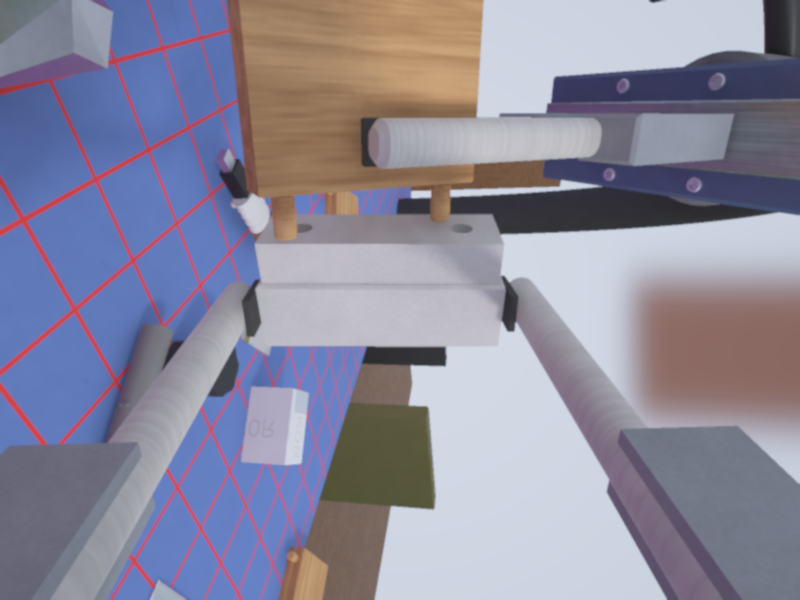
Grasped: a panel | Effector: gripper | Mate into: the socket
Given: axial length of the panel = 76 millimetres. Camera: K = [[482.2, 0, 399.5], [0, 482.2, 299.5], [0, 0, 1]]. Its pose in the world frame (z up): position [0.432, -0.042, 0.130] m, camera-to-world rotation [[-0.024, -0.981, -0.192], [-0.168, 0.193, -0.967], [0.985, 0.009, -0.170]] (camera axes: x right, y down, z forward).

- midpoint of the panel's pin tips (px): [369, 228]
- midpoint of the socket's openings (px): [380, 228]
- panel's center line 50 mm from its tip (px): [364, 8]
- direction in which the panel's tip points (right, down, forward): [-0.01, 0.93, 0.36]
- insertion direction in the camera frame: [0.00, 0.85, 0.53]
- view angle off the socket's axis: 66.5°
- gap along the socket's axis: 3 mm
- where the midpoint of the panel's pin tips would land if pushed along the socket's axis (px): [369, 238]

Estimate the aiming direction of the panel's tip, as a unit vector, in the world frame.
[-0.98, -0.17, -0.06]

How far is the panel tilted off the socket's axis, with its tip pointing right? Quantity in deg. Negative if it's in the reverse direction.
-0.9

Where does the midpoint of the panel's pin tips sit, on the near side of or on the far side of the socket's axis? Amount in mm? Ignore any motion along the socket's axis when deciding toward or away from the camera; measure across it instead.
near side, 6 mm

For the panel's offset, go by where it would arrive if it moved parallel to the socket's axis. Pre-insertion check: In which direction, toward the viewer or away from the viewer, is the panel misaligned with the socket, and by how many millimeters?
Toward the viewer, 6 mm

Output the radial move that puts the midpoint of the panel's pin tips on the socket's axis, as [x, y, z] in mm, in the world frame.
[2.2, -6.3, 1.9]

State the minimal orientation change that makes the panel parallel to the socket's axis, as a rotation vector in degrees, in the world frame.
[0, -1, 11]

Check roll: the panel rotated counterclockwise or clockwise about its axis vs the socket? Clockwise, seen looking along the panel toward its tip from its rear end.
counterclockwise

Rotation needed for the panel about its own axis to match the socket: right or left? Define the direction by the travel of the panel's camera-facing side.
left

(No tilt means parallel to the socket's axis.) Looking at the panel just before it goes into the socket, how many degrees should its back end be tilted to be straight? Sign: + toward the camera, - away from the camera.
+10.7°

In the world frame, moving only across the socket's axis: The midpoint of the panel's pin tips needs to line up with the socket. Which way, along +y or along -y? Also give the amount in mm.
-y, 6 mm
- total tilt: 10.7°
